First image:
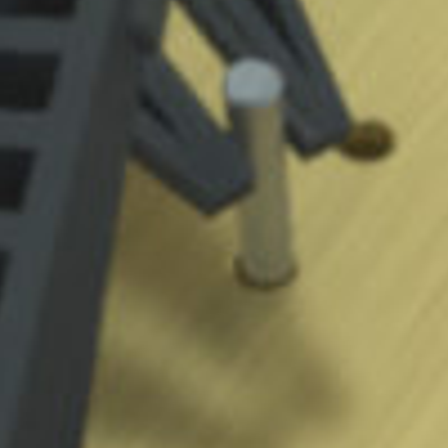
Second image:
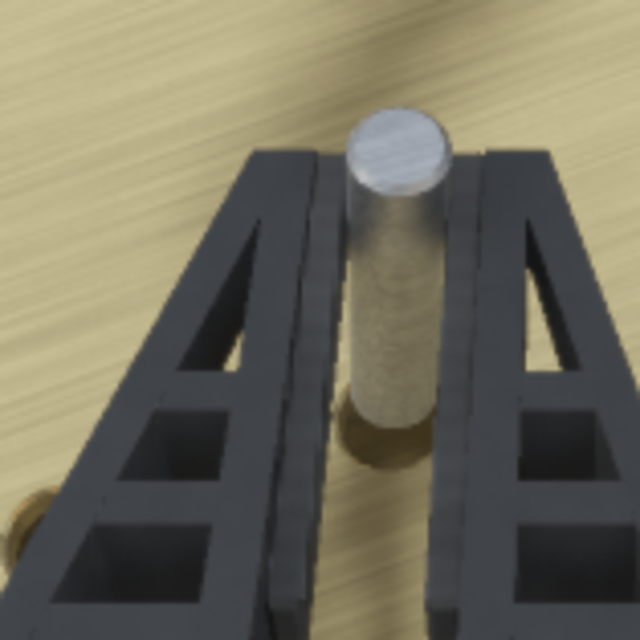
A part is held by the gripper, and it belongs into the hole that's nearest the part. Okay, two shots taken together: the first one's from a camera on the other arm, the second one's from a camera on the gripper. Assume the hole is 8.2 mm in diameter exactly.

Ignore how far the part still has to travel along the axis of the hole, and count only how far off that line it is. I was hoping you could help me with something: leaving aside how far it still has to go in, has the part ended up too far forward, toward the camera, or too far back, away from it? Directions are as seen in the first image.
forward

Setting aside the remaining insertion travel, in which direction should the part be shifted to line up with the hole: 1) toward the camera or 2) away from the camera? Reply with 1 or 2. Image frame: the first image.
2

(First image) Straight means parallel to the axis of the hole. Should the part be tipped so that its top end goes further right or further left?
right

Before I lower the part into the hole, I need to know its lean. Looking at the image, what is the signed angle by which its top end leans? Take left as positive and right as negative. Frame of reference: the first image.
2°

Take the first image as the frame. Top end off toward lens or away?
toward

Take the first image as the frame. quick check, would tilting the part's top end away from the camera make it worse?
no

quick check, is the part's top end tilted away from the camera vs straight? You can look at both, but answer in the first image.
no
